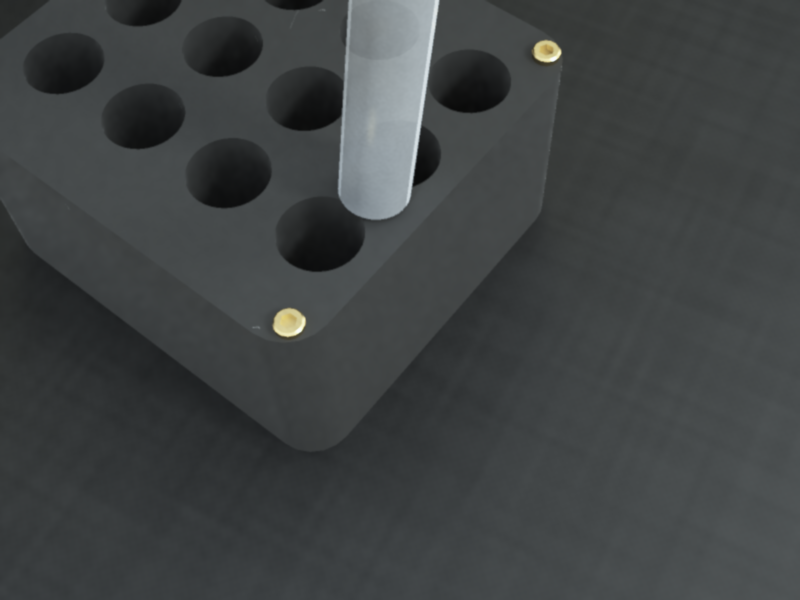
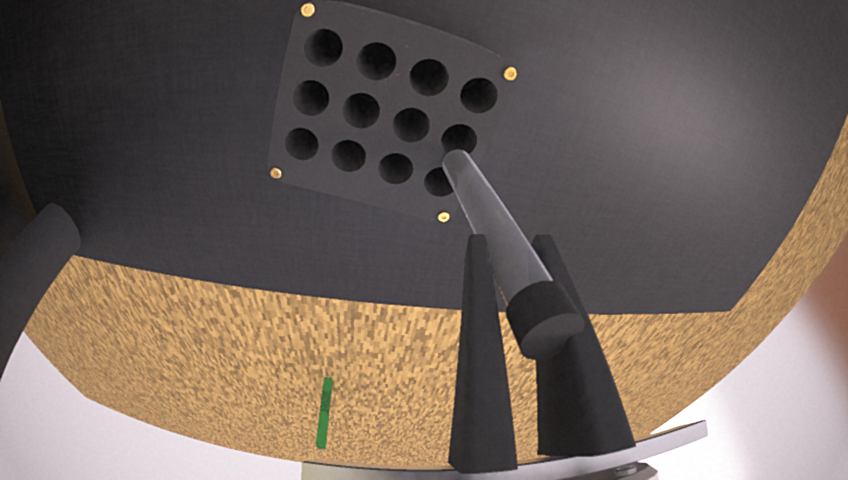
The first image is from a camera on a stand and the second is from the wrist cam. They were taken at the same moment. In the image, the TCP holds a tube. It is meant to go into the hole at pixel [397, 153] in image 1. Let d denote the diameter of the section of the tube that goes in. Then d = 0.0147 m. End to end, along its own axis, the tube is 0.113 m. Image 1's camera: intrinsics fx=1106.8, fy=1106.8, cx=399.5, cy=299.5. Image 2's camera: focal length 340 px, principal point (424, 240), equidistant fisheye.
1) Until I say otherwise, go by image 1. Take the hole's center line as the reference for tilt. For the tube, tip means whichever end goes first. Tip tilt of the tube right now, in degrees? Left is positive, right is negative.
+6°

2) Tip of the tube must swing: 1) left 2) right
2

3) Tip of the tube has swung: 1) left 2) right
1

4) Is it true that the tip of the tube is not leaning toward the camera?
No

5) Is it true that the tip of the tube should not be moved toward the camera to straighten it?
Yes

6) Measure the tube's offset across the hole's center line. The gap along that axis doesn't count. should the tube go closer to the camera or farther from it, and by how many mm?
farther from the camera, 10.3 mm

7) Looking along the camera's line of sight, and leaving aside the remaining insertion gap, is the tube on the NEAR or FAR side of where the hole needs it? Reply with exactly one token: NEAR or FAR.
NEAR

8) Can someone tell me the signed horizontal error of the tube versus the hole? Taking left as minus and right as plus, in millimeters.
-5.3 mm

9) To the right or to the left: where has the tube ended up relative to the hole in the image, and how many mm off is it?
To the left, 5.3 mm
